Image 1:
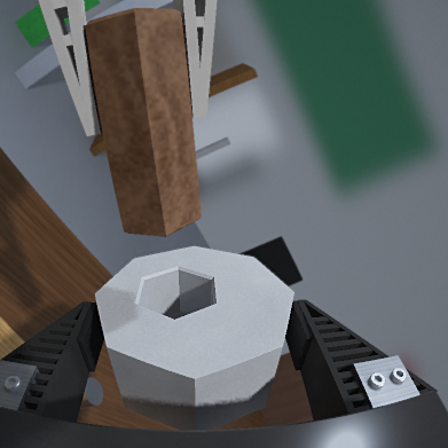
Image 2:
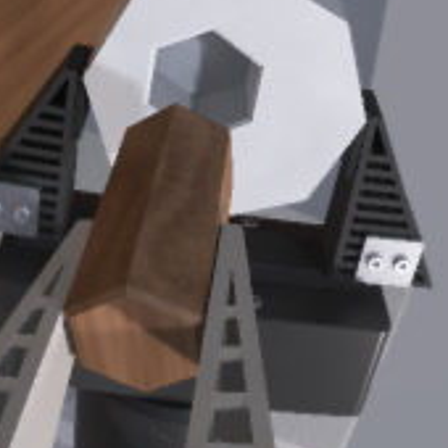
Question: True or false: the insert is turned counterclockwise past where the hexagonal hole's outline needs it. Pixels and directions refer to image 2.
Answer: True
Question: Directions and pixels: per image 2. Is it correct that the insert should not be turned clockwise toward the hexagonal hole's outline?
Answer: No
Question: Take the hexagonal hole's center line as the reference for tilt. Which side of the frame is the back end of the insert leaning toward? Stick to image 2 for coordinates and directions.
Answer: Left
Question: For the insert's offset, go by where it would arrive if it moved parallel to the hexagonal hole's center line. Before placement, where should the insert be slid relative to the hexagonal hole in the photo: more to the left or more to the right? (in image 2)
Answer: It should be slid more to the right.
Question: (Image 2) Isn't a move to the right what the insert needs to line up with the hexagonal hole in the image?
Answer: Yes
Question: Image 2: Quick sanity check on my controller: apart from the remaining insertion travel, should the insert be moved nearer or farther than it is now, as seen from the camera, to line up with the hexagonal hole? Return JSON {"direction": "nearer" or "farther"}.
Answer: {"direction": "nearer"}
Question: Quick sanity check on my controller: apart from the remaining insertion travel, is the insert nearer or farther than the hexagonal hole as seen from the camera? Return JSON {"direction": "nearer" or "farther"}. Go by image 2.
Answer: {"direction": "farther"}
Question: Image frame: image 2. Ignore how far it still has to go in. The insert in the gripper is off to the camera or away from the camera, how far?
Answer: Away from the camera, 2.5 mm.
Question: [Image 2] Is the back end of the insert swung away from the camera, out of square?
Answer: Yes
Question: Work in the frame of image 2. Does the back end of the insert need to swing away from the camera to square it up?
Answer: No
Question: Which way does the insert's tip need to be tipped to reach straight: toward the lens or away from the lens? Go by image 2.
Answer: Away from the lens, by 5°.
